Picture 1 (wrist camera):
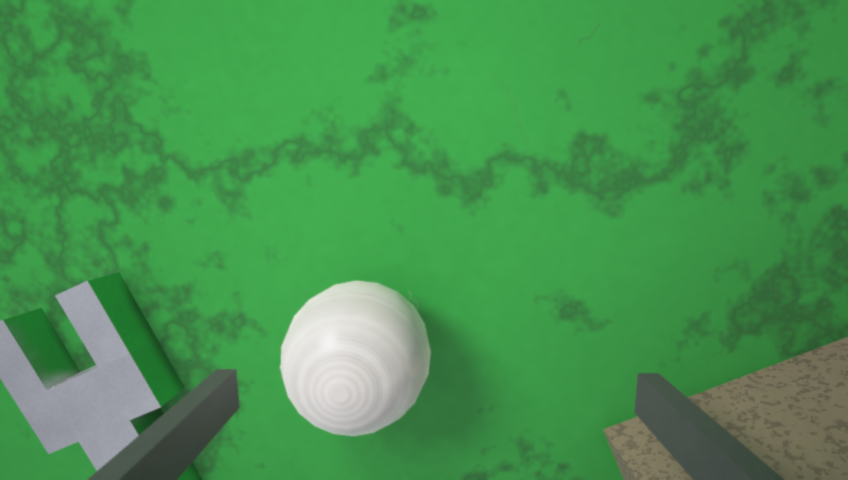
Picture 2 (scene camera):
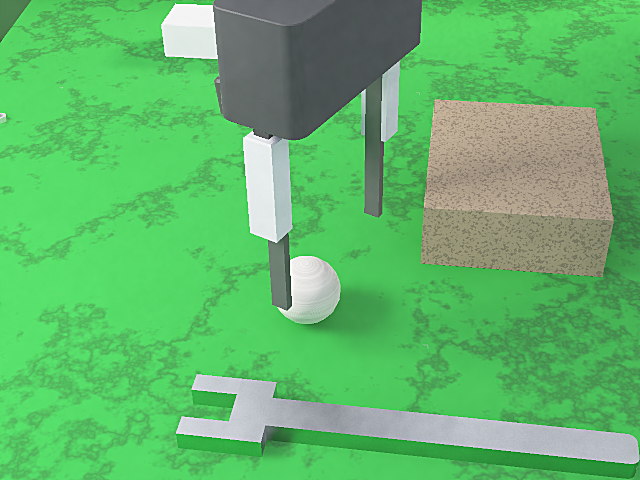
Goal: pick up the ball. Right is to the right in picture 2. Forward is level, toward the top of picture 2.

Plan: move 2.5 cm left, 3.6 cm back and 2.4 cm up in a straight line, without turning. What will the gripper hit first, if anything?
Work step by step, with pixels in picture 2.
Path of the gripper's tip: (330, 256) to (287, 263)
Height above the table: 3.4 cm to 5.7 cm
Nothing is in the way.
Answer: Nothing
